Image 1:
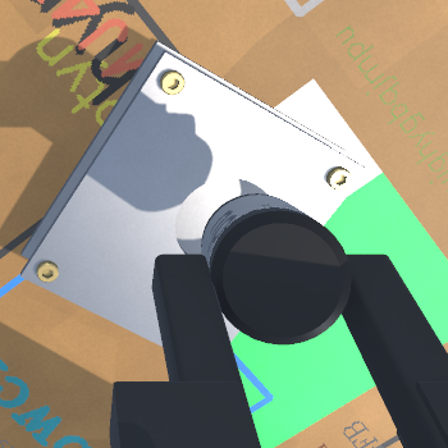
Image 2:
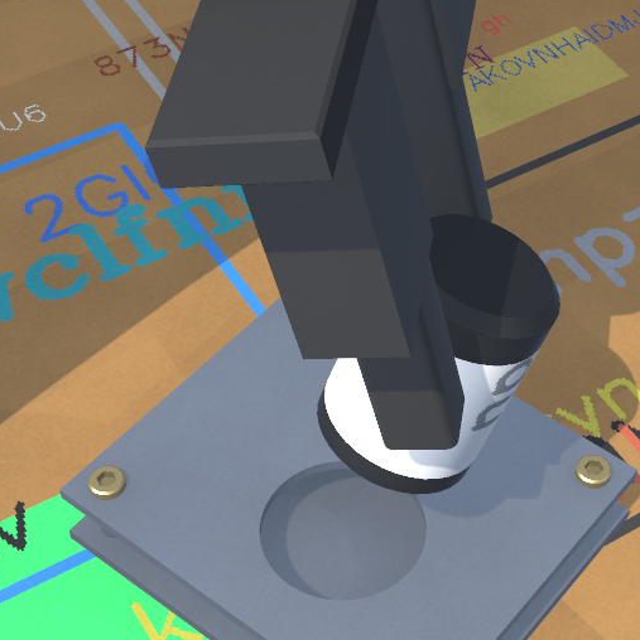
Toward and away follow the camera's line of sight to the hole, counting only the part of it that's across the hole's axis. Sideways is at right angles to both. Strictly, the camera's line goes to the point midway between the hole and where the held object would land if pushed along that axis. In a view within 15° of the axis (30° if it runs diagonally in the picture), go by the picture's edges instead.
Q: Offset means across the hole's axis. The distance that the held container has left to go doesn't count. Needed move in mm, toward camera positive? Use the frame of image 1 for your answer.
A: -6 mm
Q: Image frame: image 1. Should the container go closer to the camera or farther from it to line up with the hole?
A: Farther
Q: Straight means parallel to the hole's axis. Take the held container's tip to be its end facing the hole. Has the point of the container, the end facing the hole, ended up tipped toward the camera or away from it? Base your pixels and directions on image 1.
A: Away from it
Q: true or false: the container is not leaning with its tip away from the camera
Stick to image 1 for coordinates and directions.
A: false
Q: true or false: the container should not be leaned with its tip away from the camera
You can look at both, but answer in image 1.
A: true
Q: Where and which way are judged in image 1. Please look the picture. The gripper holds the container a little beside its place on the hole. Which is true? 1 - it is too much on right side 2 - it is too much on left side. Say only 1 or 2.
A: 1
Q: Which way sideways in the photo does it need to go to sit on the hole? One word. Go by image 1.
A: left
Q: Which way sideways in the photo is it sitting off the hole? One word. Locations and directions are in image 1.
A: right
